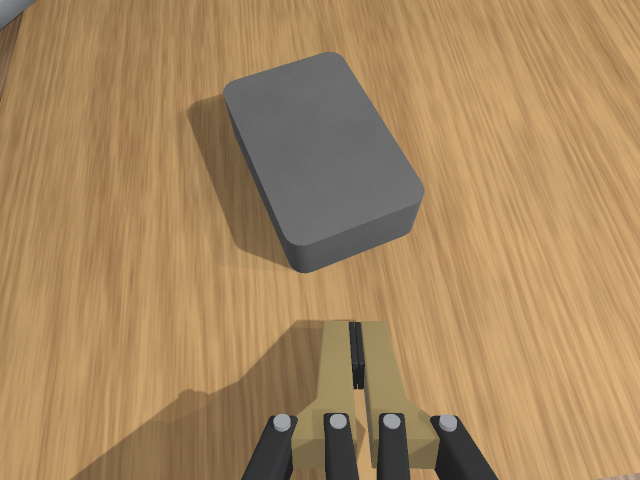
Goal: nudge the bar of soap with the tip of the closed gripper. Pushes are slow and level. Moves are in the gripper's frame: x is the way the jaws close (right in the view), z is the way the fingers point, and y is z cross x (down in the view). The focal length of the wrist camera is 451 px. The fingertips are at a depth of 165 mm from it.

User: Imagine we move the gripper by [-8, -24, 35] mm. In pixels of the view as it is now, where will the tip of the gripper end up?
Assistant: [332, 232]

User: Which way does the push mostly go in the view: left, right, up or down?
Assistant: up

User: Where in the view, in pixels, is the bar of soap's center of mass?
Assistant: [317, 156]

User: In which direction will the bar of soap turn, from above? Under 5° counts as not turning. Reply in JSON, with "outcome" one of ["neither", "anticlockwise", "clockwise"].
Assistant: {"outcome": "neither"}
